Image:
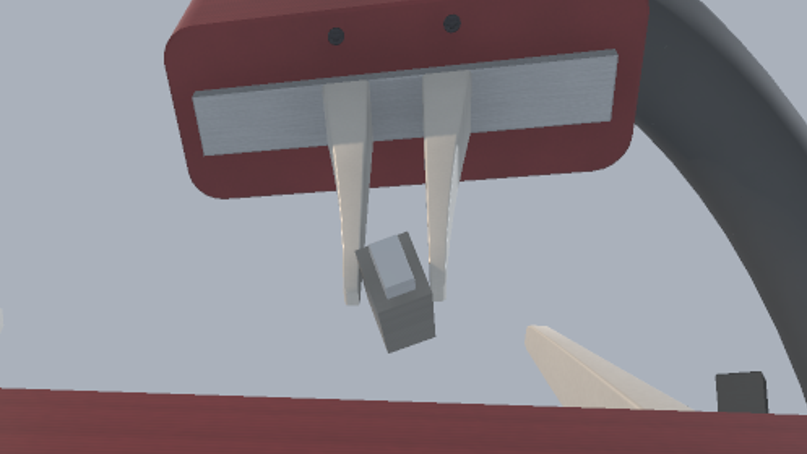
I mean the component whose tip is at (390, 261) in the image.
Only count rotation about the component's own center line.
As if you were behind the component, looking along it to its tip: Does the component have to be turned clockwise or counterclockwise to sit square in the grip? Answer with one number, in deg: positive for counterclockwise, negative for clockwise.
18
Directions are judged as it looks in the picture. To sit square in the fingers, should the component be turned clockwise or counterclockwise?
Clockwise
